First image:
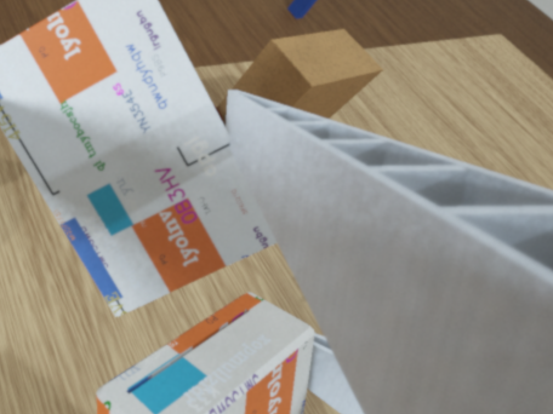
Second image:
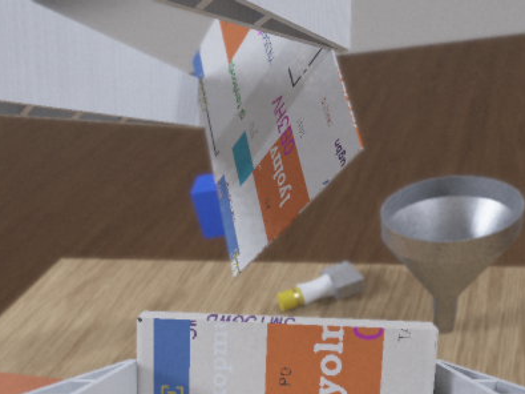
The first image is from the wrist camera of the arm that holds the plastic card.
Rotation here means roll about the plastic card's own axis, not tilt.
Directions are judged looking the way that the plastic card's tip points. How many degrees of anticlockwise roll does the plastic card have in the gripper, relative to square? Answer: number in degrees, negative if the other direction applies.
-2

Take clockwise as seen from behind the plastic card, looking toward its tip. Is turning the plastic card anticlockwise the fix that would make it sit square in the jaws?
Yes

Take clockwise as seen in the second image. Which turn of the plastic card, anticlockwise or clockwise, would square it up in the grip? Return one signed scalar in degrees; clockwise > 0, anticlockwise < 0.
2

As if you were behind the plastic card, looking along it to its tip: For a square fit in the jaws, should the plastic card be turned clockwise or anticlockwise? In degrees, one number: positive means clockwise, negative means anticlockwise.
-2
